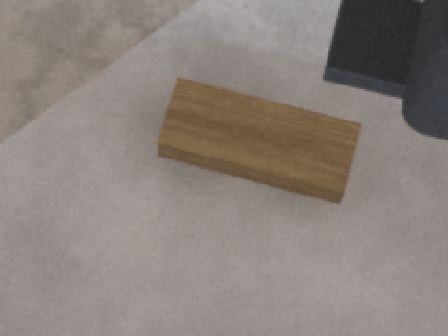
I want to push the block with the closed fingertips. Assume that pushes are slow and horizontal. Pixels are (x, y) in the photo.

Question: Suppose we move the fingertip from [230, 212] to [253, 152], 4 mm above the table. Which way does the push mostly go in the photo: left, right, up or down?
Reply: up

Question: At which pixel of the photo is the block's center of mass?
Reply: [257, 140]

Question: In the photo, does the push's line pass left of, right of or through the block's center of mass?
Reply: Through it

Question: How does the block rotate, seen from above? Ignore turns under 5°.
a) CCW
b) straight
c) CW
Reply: b
